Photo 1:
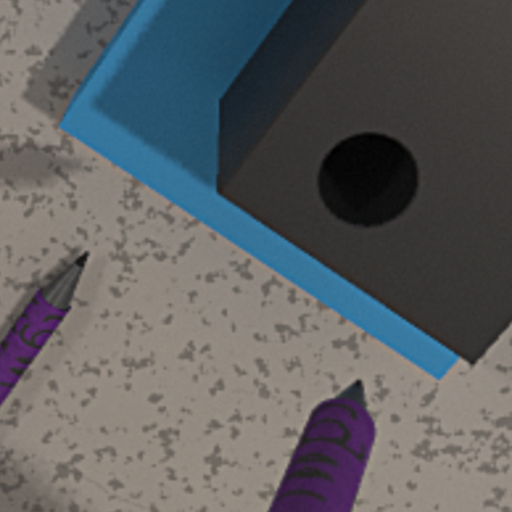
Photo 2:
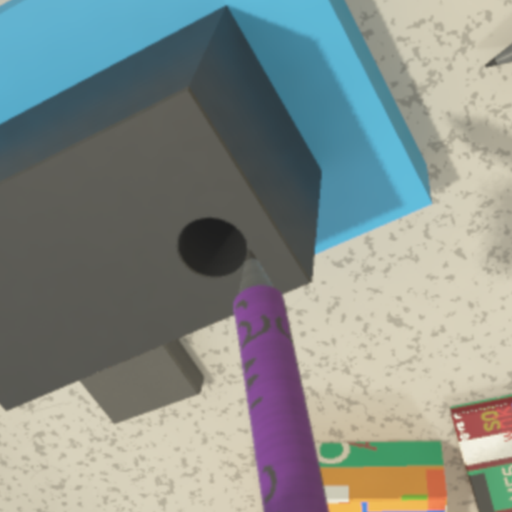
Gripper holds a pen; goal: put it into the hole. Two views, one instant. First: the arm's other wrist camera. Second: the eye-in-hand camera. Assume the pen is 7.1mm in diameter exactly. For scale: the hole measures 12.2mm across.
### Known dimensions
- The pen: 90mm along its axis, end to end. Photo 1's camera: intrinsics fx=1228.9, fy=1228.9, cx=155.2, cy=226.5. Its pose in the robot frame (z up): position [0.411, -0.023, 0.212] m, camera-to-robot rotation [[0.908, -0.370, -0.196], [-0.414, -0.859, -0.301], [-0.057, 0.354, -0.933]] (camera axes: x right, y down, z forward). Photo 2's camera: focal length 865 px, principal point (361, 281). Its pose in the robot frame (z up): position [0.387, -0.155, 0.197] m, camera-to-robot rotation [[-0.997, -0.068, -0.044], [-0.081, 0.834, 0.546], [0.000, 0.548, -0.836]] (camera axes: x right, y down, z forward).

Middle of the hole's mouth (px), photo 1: (367, 181)
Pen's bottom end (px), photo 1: (359, 382)
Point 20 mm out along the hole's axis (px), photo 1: (387, 240)
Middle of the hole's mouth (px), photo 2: (212, 248)
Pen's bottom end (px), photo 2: (249, 251)
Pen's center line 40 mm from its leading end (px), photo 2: (290, 476)
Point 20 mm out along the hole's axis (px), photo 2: (194, 315)
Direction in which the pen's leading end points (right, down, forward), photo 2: [-0.21, -0.65, 0.73]
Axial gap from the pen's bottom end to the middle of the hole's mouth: 22 mm
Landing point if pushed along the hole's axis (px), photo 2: (264, 182)
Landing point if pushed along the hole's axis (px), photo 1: (342, 299)
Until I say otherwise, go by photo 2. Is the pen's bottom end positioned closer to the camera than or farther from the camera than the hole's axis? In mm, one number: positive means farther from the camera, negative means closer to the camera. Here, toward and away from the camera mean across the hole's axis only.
-15
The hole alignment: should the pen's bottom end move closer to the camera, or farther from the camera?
Farther
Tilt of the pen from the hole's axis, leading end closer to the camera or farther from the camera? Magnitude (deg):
Closer, 5°
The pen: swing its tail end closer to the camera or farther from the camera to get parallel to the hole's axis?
Closer
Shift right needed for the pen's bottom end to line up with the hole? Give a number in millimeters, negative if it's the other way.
-6
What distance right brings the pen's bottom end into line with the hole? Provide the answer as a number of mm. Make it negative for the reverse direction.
-6
